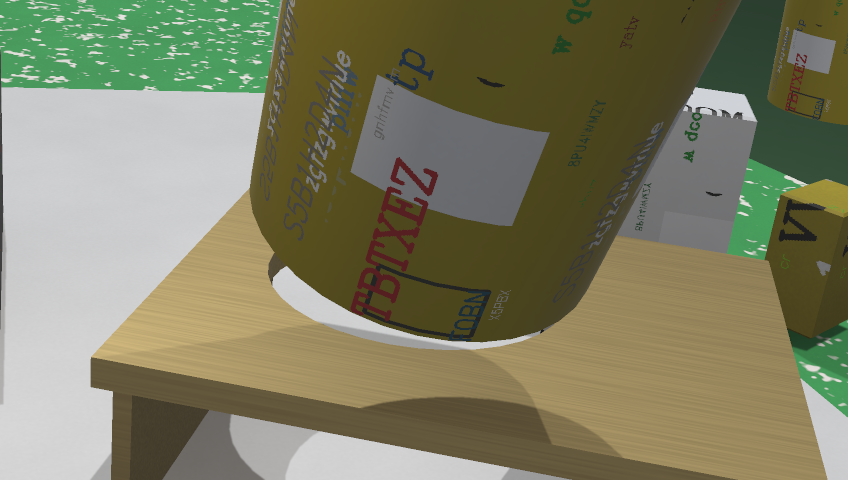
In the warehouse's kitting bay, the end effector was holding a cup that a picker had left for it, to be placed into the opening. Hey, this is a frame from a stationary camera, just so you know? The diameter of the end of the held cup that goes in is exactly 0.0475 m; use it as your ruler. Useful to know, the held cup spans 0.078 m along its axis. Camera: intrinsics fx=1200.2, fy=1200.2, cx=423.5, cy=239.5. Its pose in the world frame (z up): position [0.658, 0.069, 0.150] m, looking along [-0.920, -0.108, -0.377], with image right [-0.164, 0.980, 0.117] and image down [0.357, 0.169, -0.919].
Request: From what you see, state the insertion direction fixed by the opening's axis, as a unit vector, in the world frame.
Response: [0.00, 0.00, -1.00]

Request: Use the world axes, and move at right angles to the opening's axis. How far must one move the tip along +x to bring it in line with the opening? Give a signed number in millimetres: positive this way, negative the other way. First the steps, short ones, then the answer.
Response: Move right ≈ 0.1 mm, along [-0.12, 0.99, 0.00]
Move to the far side ≈ 42.4 mm, along [-0.99, -0.12, 0.00]
x: 0.1 × -0.12 + 42.4 × -0.99 = -42.0 mm
So: -42.0

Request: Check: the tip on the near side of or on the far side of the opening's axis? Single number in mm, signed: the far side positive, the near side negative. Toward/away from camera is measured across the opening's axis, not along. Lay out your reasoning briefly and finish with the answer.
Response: Tip at (425, 214), opening at (417, 279)
Gap along the axis ≈ 28.5 mm
Pushed straight in, it lands at (402, 398)
Its miss has a component of 119.4 px to the near side
Scale that way ≈ 2.82 px/mm
Offset = 119.4 / 2.82 = 42.3 mm
So: -42.3

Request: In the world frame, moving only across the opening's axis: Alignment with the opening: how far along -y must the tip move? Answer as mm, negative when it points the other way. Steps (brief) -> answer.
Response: Move right ≈ 0.1 mm, along [-0.12, 0.99, 0.00]
Move to the far side ≈ 42.4 mm, along [-0.99, -0.12, 0.00]
y: 0.1 × 0.99 + 42.4 × -0.12 = -5.0 mm
So: 5.0

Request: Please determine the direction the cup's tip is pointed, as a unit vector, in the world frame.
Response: [-0.25, -0.19, -0.95]

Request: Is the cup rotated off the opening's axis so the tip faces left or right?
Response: Left

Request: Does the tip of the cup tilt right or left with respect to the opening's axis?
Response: Left

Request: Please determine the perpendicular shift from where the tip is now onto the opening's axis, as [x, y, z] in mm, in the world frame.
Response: [-42.1, -5.0, 0.0]

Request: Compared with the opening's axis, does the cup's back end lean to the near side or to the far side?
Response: Near side

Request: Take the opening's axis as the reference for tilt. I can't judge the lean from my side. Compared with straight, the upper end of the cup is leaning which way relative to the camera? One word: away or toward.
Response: toward

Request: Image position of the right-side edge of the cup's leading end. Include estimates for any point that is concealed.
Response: (592, 258)

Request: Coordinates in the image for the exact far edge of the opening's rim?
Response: (424, 225)

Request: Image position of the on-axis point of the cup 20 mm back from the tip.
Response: (467, 91)

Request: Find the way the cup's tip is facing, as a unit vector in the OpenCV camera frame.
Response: [-0.26, 0.75, 0.61]

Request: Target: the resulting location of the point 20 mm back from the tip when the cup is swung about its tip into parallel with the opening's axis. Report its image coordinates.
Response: (443, 69)

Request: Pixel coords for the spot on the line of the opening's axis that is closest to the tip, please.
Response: (437, 124)
